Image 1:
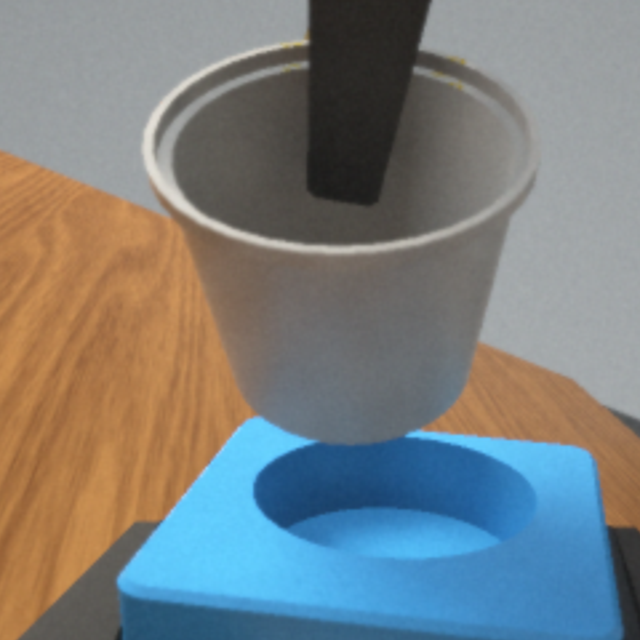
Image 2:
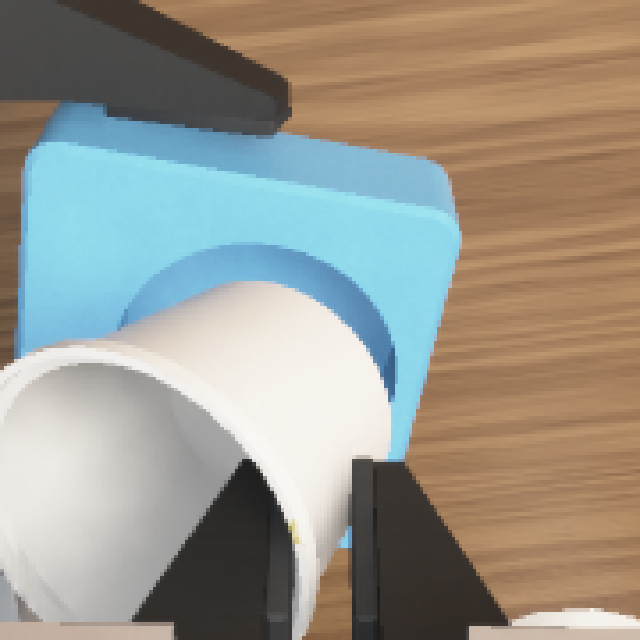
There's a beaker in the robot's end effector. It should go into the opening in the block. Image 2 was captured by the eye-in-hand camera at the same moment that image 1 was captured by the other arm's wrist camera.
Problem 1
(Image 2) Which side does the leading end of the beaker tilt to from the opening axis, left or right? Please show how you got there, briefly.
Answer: Leading end at (273,401)
30 mm back along its center line: (136,526)
If it were straight, that would be at (261,557)
The difference has a component of 128.6 px left
At about 9.84 px/mm, that's 128.6 / 9.84 = 13.1 mm
Its rear end leans asin(13.1 / 30) = 26° that way, so its leading end points right
Final answer: Right
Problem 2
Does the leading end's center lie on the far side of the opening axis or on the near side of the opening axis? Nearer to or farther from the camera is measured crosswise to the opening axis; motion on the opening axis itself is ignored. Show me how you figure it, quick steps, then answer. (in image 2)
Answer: Image 2: leading end at (273,401), opening at (255,374)
Image 1: leading end at (352,355), opening at (395,488)
Let g be the gap along the axis, d the offset away from image 2's camera, and s the offset to the right in image 2
s ≈ 2.7 mm
In image 2 it looks 3.1 mm out along the axis: 0.51 g + 0.86 d - 0.01 s = 3.1
In image 1 it looks 17.1 mm out along the axis: 0.91 g - 0.02 d + 0.42 s = 17.1
Solving: g = 17.4 mm, d = -6.7 mm
Final answer: Near side
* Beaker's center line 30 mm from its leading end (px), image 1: (344,143)
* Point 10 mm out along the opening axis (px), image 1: (399,419)
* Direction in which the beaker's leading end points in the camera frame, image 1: [-0.01, 0.62, 0.79]
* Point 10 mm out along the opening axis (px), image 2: (250,413)
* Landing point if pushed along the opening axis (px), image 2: (278,332)
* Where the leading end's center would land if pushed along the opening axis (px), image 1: (348,477)
